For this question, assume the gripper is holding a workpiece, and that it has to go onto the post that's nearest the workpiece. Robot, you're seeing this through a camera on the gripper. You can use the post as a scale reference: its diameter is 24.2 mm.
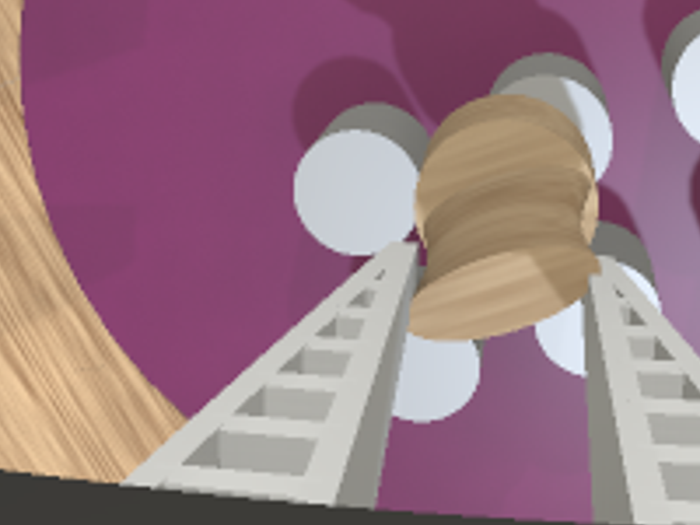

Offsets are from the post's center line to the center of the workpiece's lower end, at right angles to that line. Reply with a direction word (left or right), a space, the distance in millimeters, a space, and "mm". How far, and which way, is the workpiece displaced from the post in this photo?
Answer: left 6 mm
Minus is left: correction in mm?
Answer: 6 mm
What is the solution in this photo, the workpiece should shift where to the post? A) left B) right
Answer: B
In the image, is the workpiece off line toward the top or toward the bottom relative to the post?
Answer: Toward the bottom
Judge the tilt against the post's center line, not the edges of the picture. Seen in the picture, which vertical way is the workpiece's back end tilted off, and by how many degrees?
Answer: Down, 4°
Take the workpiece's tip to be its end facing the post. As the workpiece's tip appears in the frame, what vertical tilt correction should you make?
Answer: Tip tilted down
